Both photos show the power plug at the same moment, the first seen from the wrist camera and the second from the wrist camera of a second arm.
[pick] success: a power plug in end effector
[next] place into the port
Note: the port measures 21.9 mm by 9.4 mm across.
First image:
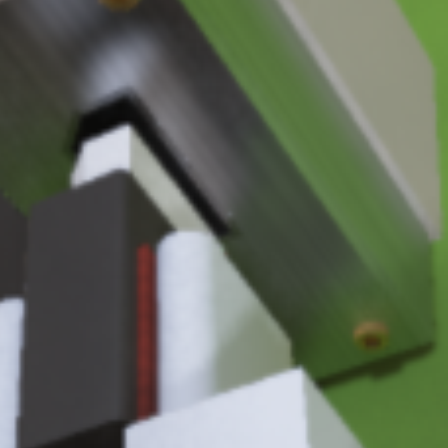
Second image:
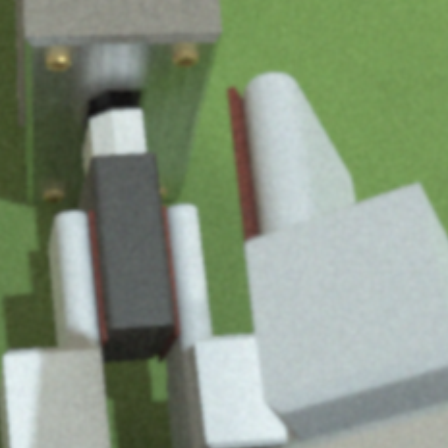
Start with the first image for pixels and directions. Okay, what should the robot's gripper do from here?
Swing the power plug's back end 5° left, pivoting on its tip. Turn it 3° counterclockwise, as seen from its back end. Shift the power plug 1 mm to the near side. Then push it straight in.
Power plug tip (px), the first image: (143, 203)
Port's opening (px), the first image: (145, 181)
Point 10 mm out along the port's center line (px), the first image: (137, 245)
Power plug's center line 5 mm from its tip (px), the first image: (143, 236)
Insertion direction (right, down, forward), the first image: [0.09, -0.76, 0.64]
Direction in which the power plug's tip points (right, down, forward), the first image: [0.00, -0.79, 0.61]
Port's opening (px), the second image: (112, 119)
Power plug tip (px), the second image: (109, 133)
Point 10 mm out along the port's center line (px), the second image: (114, 168)
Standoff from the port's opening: 2 mm
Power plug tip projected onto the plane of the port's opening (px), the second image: (109, 121)
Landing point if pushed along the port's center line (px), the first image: (145, 188)
